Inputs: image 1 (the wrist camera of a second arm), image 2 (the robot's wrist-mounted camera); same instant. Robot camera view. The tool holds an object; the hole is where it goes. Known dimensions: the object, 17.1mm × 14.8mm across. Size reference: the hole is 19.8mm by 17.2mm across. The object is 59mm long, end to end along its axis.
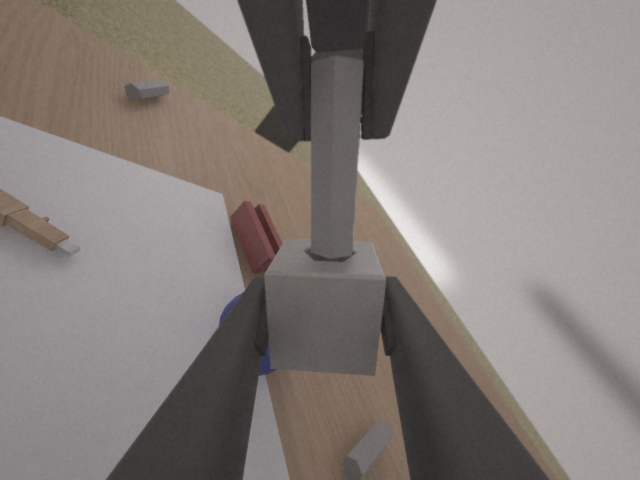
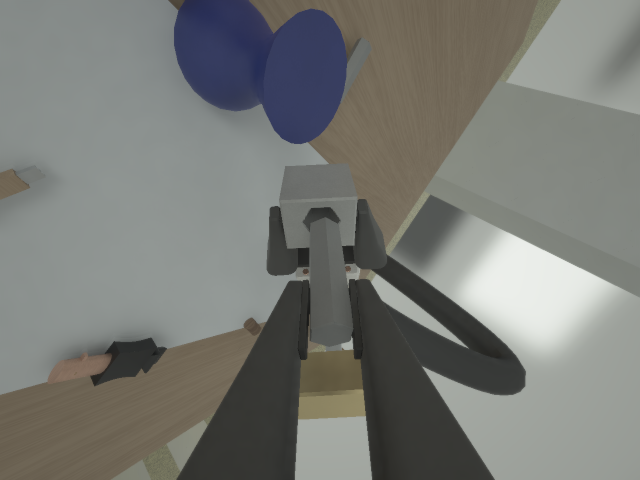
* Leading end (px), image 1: (332, 250)
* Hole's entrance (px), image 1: (329, 251)
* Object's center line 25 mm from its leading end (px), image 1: (334, 182)
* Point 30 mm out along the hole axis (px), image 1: (332, 172)
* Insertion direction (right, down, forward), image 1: [-0.02, 0.95, 0.33]
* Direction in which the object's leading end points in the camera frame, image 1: [-0.02, 0.95, 0.33]
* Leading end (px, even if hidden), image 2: (323, 229)
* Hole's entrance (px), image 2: (321, 222)
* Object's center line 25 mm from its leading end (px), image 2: (326, 264)
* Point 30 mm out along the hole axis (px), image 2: (323, 263)
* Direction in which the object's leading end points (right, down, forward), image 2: [-0.04, -0.64, 0.77]
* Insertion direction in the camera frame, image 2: [-0.04, -0.64, 0.77]
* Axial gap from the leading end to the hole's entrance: 1.9 mm
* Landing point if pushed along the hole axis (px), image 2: (323, 227)
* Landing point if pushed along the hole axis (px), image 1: (332, 255)
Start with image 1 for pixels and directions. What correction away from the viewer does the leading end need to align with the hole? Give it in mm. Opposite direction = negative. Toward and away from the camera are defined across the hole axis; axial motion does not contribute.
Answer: 3.7
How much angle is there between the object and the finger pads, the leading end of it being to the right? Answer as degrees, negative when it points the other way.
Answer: -2.4
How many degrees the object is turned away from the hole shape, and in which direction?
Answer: 23.9° counterclockwise
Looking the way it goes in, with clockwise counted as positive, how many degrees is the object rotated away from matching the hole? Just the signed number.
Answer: -23.9
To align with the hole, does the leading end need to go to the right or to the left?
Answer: Left
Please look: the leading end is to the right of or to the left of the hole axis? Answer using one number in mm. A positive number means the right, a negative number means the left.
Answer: 1.1
